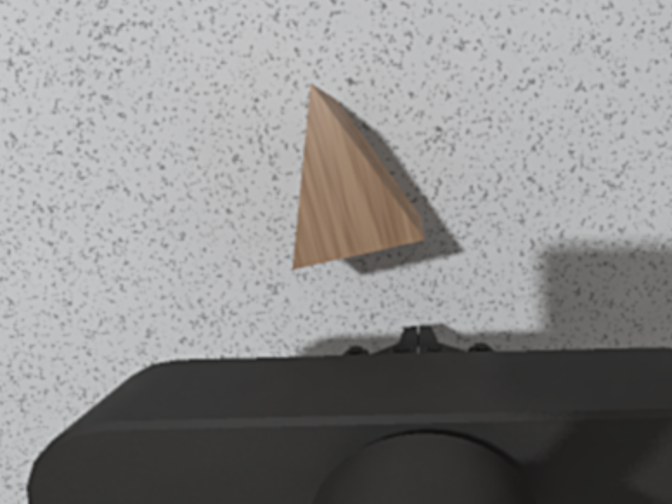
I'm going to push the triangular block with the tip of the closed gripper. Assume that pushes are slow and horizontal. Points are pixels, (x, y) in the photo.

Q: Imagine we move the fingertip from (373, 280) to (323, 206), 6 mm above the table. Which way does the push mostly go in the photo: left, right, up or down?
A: up

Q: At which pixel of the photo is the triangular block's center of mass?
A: (352, 194)

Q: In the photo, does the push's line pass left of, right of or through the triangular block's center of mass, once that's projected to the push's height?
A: Left of it

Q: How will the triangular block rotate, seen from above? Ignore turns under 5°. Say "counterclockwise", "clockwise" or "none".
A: clockwise
